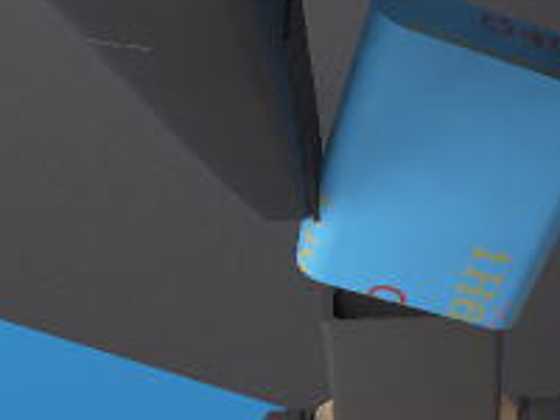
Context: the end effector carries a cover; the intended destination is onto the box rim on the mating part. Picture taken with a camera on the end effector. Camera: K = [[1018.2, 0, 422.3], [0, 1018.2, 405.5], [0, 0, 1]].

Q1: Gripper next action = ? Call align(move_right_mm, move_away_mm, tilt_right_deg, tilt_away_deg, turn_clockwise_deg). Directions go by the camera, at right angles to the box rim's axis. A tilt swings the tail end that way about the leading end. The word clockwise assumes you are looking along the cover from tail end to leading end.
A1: align(0.4, 6.5, -21, 1, -1)
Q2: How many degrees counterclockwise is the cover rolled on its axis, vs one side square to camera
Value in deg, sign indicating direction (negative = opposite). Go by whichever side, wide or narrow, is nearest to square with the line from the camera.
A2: 13
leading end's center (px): [407, 274]
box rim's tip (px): [411, 297]
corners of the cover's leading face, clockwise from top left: [302, 214], [507, 272], [517, 337], [294, 276]
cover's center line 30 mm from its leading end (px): [492, 63]
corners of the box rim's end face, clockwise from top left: [324, 280], [497, 273], [504, 314], [321, 322]
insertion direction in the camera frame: [0.03, 0.77, 0.64]
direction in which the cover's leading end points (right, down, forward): [-0.33, 0.72, 0.61]
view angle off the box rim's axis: 56 degrees
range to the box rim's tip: 14.5 cm
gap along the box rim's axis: 7.9 mm
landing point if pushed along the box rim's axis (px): [409, 323]
